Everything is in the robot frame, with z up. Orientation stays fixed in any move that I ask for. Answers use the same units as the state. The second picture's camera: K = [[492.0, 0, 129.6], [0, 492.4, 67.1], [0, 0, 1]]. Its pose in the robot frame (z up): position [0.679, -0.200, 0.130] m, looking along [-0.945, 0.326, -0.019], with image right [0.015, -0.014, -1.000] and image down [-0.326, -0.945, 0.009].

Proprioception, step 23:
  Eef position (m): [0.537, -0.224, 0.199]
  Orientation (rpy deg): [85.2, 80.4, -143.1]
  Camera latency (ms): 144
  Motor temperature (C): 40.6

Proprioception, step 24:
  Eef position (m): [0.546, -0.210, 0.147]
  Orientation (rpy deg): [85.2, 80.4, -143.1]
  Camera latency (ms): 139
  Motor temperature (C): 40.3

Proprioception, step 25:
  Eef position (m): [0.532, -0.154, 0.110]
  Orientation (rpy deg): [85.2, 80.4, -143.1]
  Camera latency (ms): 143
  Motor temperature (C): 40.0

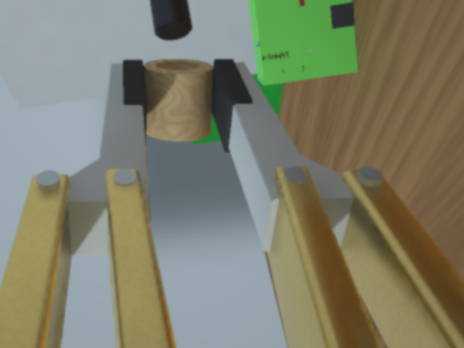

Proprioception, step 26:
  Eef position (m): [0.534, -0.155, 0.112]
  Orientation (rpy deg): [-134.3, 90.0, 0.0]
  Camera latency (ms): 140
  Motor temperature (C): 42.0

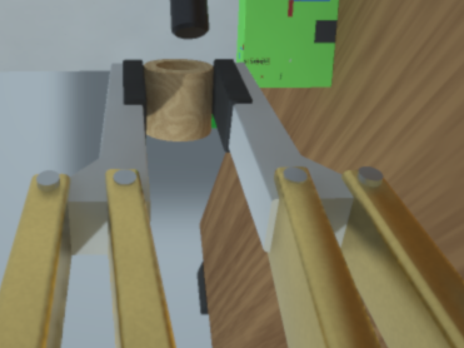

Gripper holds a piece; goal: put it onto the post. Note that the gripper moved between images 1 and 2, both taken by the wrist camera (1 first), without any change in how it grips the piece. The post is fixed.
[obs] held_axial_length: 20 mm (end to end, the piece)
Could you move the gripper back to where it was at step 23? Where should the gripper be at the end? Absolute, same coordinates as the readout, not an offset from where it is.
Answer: [0.537, -0.224, 0.199]
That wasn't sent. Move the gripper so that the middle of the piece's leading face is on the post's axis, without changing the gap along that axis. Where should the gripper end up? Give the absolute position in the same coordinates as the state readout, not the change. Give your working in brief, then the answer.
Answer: Now at [0.534, -0.155, 0.112]
Move by [0.005, 0.000, -0.004]
x: 0.534 + 0.005 = 0.539
y: -0.155 + 0.000 = -0.155
z: 0.112 - 0.004 = 0.108
So: [0.539, -0.155, 0.108]
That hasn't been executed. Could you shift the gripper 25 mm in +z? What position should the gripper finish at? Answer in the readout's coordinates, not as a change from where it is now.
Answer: [0.534, -0.155, 0.137]
